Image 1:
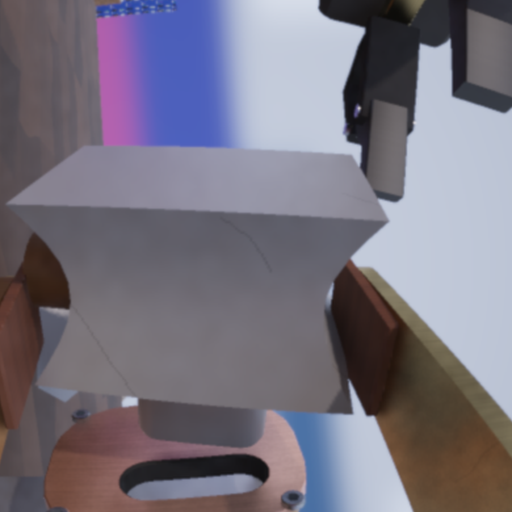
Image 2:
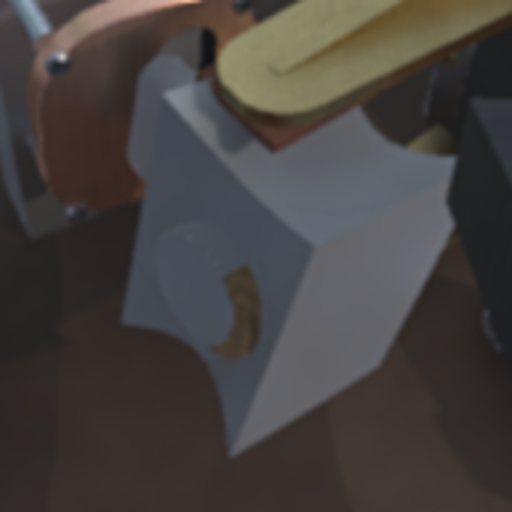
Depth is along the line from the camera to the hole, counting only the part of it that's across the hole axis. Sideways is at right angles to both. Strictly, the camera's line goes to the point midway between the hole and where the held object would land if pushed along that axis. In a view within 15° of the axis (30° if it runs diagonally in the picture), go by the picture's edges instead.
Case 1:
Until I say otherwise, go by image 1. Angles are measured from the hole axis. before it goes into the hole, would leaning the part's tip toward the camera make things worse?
no
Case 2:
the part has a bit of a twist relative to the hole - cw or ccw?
cw
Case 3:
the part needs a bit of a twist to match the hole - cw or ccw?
ccw
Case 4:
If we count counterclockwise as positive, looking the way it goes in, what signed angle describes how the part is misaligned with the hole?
-12°
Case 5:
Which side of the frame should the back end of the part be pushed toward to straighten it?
Left
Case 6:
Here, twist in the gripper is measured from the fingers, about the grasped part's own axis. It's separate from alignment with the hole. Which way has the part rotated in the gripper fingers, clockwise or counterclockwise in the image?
Clockwise
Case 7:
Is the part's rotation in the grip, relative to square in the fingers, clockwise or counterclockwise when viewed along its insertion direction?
Clockwise
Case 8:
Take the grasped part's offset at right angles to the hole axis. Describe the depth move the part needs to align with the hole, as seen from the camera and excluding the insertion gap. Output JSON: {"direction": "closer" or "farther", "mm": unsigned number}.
{"direction": "closer", "mm": 10.4}
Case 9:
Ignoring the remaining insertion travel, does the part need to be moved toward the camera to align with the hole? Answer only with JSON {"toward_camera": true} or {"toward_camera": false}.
{"toward_camera": true}
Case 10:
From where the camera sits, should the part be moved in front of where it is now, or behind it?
in front
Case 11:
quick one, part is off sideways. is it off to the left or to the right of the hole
to the right
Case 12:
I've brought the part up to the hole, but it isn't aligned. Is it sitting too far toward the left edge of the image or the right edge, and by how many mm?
The right edge, 2.2 mm
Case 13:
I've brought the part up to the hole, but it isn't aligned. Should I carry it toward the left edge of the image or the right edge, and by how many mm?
The left edge, 2.2 mm
